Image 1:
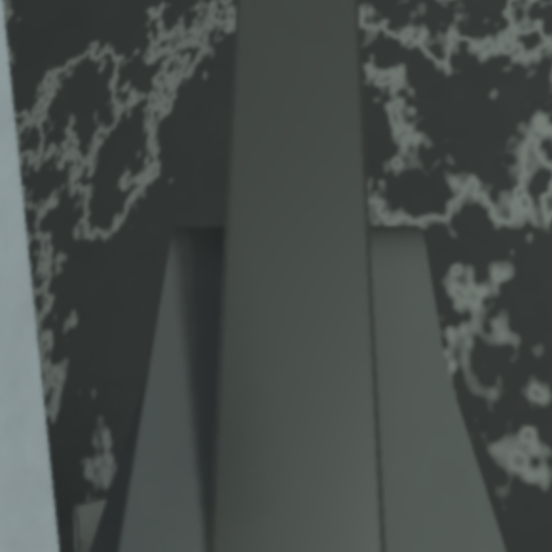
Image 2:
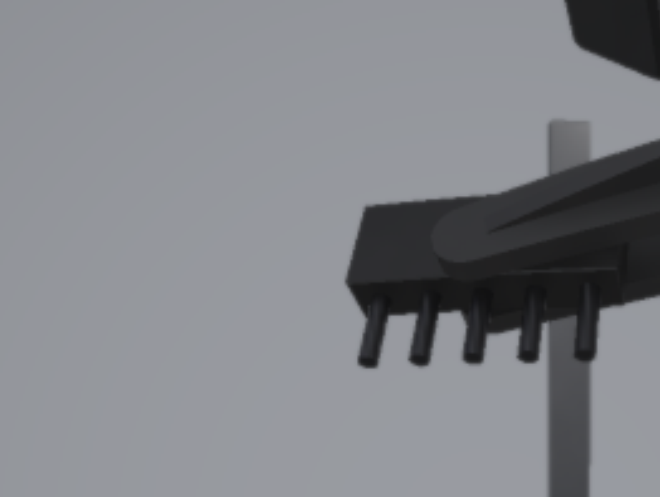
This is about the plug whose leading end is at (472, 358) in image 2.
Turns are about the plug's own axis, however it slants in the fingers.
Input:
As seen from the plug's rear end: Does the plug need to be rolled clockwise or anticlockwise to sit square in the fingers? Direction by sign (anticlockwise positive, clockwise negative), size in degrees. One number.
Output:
0
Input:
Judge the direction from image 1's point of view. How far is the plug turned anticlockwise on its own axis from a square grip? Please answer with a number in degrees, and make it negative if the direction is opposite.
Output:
0
